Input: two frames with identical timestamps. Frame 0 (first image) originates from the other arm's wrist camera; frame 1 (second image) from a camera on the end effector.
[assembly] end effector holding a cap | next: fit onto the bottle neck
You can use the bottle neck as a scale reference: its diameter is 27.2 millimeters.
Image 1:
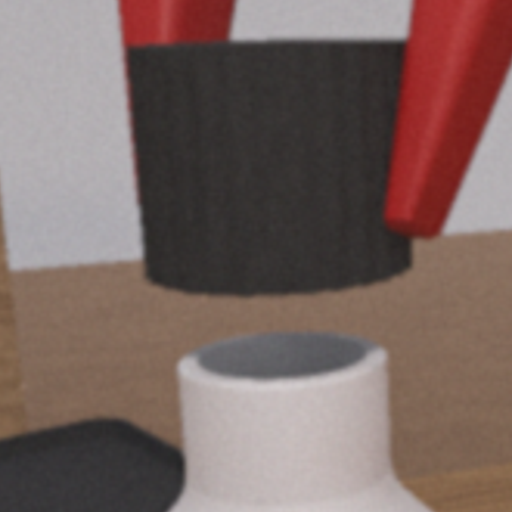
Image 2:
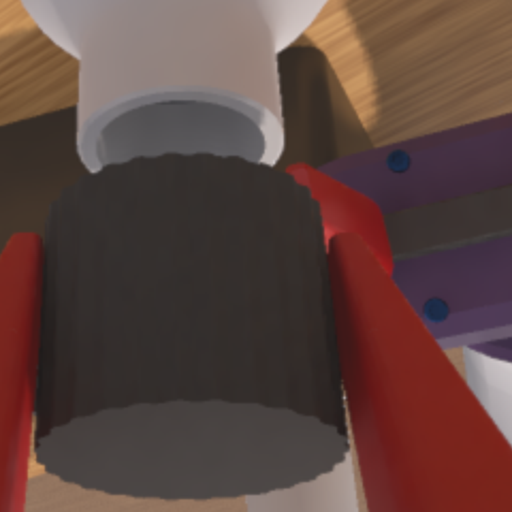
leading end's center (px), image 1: [280, 267]
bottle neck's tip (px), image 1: [283, 355]
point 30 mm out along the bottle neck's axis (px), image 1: [269, 125]
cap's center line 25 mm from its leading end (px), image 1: [269, 71]
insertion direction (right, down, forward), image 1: [0.02, 0.97, 0.26]
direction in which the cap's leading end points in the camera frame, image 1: [0.02, 0.97, 0.26]
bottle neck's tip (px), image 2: [180, 149]
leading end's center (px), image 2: [183, 226]
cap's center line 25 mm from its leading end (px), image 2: [189, 424]
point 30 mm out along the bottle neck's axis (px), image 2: [187, 368]
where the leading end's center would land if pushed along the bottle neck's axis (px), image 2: [180, 147]
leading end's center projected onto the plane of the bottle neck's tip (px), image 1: [285, 354]
